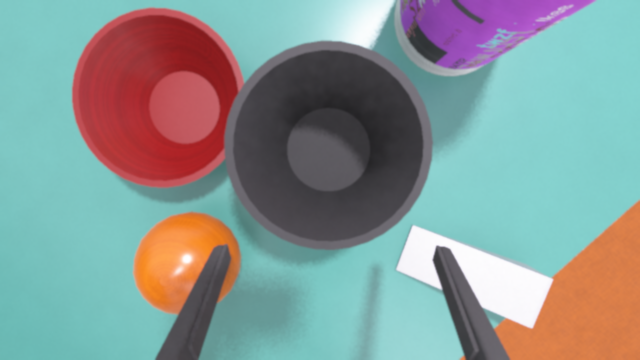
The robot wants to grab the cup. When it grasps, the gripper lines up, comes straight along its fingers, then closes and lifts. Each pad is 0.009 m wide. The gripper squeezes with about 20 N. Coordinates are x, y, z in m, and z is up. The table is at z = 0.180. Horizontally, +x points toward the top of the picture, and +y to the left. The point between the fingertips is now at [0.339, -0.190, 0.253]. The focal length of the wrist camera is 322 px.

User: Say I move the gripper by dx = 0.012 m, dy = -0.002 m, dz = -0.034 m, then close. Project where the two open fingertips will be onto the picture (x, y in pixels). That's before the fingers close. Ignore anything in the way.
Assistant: [253, 207] and [415, 207]

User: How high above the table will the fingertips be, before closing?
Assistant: 0.040 m

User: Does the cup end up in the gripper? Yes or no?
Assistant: No

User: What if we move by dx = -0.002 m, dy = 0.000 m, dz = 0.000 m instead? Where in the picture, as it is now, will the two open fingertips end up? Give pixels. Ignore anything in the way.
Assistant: [229, 256] and [434, 257]
